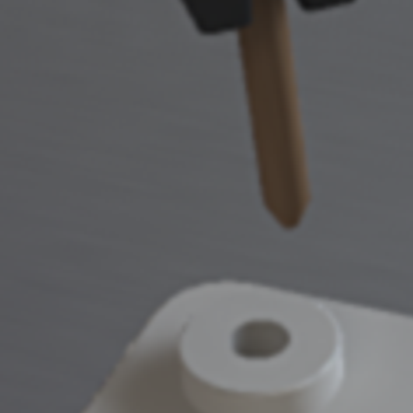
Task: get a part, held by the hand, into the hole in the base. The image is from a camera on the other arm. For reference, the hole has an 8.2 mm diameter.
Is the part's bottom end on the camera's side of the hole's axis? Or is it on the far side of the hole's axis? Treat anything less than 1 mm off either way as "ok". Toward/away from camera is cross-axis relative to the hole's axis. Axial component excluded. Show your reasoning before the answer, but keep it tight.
Tip at [290, 224], hole at [259, 339]
Gap along the axis ≈ 10.5 mm
Pushed straight in, it lands at [294, 286]
Its miss has a component of 50.4 px away from the camera
Scale that way ≈ 4.65 px/mm
Offset = 50.4 / 4.65 = 10.8 mm
Answer: Far side
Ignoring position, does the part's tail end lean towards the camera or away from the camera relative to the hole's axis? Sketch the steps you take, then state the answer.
Tip at [290, 224]
20 mm back along its center line: [271, 87]
If it were straight, that would be at [281, 92]
The difference has a component of 7.1 px away from the camera
At about 4.14 px/mm, that's 7.1 / 4.14 = 1.7 mm
Its tail end leans asin(1.7 / 20) = 5° that way, so its tip points towards the camera
Answer: Away
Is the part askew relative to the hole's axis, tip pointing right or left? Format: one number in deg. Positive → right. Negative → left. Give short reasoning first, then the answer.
Tip at [290, 224]
20 mm back along its center line: [271, 87]
If it were straight, that would be at [281, 92]
The difference has a component of 9.4 px left
At about 8.05 px/mm, that's 9.4 / 8.05 = 1.2 mm
Its tail end leans asin(1.2 / 20) = 3° that way, so its tip points right
Answer: 3
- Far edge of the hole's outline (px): [258, 319]
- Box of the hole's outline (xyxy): [228, 319, 290, 359]
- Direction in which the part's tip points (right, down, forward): [0.06, 0.79, 0.61]
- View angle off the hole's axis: 50 deg
